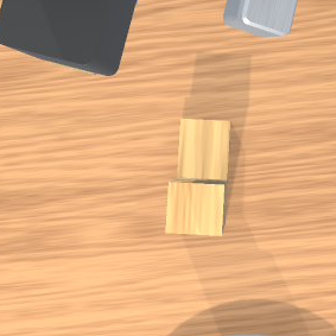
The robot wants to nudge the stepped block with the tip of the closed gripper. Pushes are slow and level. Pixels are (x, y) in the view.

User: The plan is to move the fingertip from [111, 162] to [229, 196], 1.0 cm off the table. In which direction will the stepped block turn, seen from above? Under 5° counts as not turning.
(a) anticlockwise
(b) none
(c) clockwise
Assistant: c
